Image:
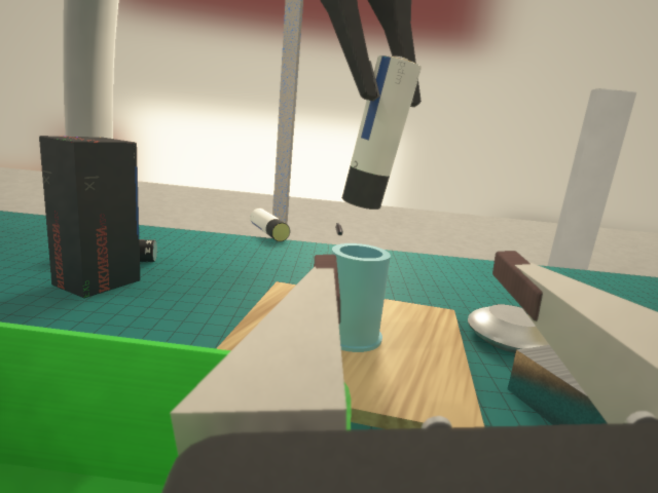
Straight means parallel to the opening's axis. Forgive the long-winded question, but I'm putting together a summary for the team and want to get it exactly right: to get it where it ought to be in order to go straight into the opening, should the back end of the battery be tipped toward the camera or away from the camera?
Away
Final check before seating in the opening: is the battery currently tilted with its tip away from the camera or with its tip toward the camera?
It is tilted with its tip 3° away from the camera.
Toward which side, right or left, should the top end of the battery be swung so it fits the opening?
left
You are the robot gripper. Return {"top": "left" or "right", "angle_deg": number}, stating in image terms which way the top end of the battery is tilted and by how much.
{"top": "right", "angle_deg": 8}
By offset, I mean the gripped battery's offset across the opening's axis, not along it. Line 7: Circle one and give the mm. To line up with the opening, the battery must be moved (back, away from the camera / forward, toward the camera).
Back, away from the camera, 3.0 mm
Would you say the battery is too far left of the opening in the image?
Yes
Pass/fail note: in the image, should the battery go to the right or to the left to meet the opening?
To the right
